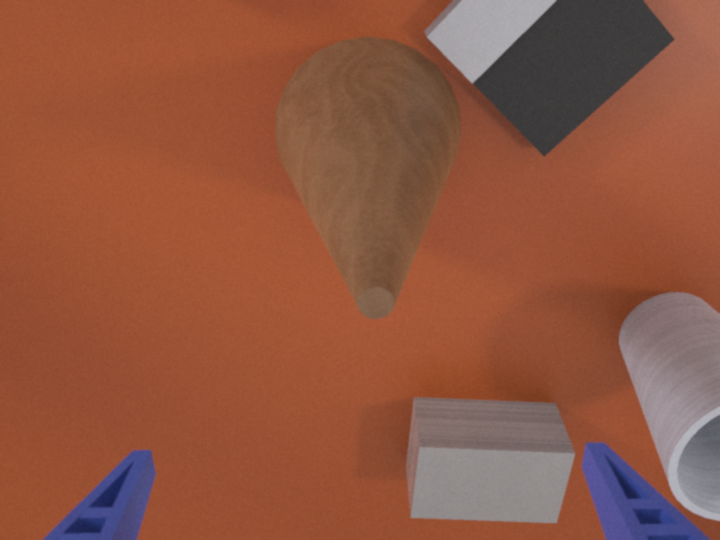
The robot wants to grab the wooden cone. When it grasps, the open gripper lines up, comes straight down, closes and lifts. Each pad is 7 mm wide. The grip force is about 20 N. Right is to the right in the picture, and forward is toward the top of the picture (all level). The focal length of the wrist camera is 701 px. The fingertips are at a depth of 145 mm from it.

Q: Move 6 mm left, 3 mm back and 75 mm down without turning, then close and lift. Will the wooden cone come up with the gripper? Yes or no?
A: No

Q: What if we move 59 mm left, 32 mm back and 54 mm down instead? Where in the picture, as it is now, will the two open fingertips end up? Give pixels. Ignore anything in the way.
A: (16, 414) and (316, 409)

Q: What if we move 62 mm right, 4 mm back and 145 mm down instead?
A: (407, 205) and (634, 201)
